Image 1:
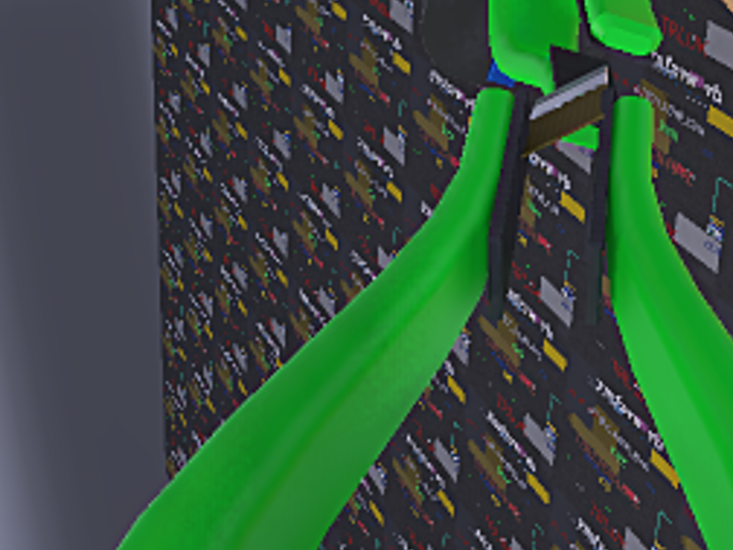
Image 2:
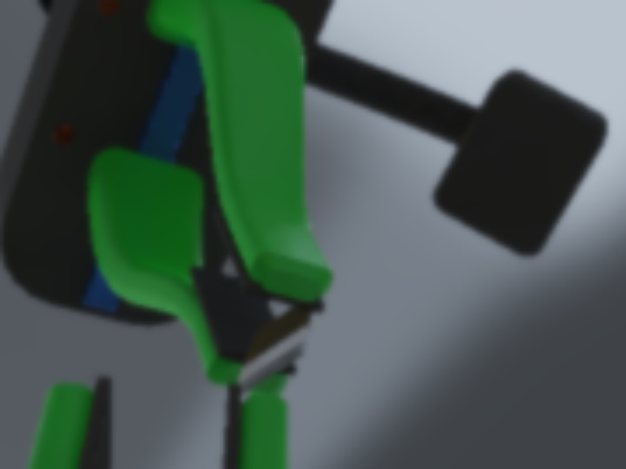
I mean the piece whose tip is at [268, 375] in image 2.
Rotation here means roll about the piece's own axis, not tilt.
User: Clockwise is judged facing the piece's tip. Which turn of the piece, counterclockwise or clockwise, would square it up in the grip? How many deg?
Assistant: Counterclockwise, 31°
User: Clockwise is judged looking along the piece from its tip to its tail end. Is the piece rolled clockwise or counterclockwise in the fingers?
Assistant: Clockwise
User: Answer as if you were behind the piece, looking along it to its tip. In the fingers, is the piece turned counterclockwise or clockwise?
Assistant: Counterclockwise
